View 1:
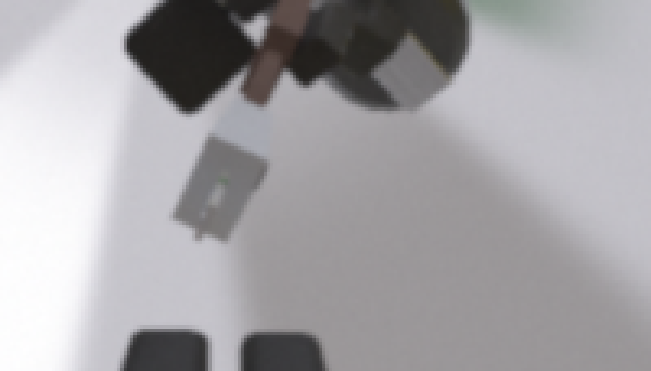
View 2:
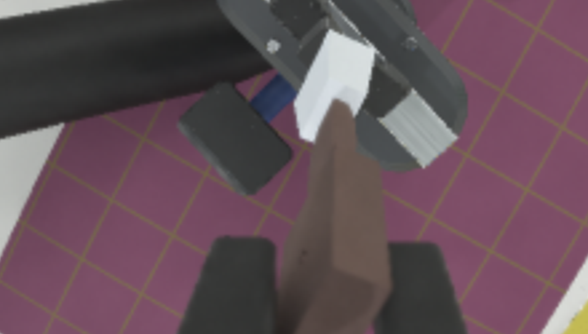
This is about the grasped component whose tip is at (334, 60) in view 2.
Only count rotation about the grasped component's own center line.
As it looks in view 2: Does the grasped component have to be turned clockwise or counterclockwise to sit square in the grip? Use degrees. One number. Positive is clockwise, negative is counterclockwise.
-23
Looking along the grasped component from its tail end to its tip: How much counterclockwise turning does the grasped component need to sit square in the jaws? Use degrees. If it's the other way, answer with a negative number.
23
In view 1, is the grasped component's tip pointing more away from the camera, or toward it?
toward
